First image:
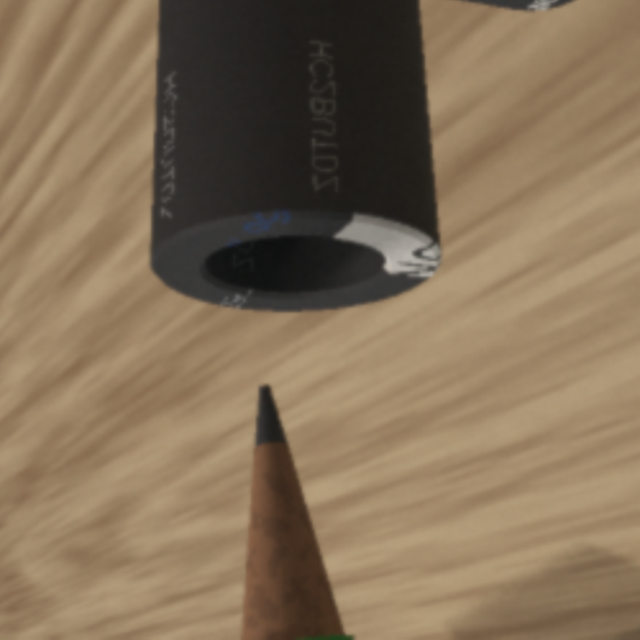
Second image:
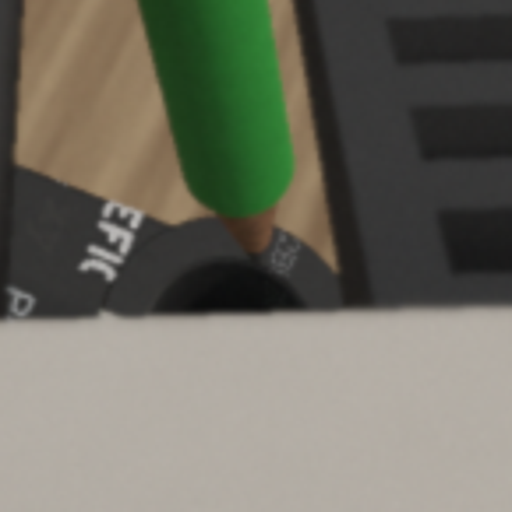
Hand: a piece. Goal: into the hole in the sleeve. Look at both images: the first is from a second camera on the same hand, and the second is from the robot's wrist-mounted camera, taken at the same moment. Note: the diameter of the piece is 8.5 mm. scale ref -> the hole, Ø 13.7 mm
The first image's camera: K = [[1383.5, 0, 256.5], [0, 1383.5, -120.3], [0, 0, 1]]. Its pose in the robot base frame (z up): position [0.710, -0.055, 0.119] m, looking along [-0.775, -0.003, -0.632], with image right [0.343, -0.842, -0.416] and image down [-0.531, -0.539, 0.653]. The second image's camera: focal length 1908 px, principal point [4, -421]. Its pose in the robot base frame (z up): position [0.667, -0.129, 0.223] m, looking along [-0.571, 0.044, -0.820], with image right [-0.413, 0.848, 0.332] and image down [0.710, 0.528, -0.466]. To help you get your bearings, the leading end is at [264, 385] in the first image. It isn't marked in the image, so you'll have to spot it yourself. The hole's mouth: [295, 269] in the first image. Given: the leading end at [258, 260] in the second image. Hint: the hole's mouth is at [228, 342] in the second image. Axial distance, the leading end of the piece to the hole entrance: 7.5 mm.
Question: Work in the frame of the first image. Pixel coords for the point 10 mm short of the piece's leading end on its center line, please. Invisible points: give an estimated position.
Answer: [280, 531]
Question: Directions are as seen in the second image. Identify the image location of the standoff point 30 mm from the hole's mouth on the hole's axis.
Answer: [228, 193]
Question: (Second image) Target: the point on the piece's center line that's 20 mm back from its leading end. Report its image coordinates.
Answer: [233, 144]
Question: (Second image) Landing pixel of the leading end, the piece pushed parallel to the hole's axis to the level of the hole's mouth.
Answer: [257, 294]
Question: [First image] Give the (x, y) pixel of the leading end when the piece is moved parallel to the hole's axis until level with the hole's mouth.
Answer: [263, 286]
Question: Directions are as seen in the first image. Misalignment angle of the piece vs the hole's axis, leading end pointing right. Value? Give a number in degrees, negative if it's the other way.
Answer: -6
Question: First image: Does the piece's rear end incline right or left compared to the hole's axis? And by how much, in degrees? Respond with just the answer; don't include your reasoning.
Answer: right, 6 degrees
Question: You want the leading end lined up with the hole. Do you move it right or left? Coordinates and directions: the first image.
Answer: right
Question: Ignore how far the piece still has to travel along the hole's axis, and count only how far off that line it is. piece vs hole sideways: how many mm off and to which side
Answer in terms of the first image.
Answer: 2 mm, left
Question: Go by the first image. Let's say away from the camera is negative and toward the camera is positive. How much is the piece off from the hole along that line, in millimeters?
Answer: -4 mm
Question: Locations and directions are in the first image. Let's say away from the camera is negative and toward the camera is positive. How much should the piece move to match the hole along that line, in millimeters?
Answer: +4 mm
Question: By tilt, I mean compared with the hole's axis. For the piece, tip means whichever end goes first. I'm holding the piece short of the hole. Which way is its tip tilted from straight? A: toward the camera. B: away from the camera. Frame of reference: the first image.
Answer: A
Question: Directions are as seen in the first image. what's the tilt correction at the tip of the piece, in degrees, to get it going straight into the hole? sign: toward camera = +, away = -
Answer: -3°
